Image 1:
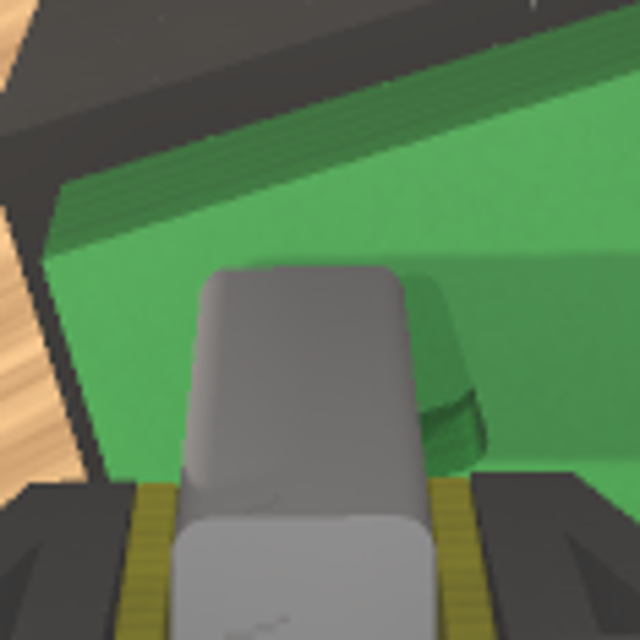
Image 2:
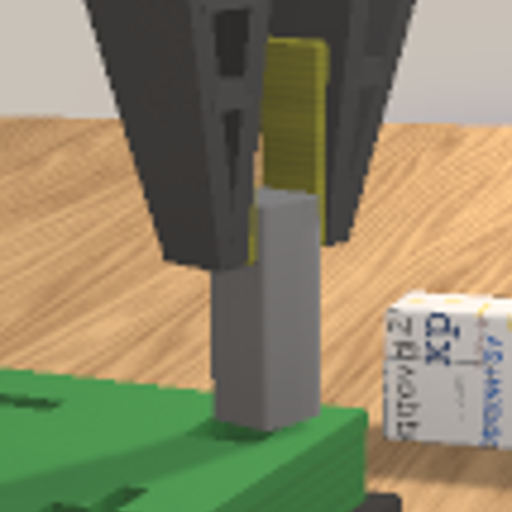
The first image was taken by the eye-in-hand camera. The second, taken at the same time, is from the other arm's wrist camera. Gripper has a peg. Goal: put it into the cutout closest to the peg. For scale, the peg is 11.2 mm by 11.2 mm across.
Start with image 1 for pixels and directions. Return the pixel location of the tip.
[303, 367]

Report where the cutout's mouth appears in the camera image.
[367, 394]

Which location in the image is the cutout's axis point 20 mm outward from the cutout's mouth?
[384, 565]

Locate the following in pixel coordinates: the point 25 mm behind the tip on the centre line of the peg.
[304, 594]

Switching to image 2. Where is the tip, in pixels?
[266, 415]

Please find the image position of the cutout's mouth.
[237, 428]

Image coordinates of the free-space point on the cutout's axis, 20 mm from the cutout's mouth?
[234, 283]

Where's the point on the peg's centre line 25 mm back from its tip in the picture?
[263, 232]

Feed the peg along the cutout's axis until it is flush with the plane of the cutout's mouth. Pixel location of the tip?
[266, 425]

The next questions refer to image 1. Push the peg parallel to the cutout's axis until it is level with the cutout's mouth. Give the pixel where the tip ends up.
[302, 358]

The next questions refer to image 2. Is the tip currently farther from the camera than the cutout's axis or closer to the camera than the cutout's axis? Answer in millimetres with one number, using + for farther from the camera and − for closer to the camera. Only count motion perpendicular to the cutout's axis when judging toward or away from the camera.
1

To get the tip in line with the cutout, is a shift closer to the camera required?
Yes

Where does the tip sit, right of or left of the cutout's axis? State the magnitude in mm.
Right, 4 mm

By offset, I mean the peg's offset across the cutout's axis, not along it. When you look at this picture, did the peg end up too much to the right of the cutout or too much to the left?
right

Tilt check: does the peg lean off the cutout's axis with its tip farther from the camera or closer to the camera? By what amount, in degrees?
Closer, 1°

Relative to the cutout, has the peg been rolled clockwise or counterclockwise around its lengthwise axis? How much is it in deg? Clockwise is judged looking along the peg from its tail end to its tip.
Clockwise, 17°

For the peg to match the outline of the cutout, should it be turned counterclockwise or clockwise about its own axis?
Counterclockwise

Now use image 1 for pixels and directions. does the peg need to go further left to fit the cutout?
no

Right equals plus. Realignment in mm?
3 mm
